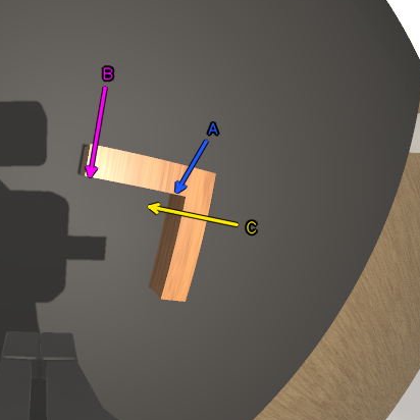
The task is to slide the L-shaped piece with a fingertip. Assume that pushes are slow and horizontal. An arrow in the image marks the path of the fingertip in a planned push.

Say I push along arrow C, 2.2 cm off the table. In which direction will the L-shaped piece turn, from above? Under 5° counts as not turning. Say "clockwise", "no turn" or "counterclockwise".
no turn

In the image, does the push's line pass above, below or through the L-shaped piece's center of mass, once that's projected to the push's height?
Through it

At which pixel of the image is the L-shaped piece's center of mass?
(162, 207)

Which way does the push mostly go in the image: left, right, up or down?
left

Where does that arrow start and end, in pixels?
From (236, 224) to (149, 206)
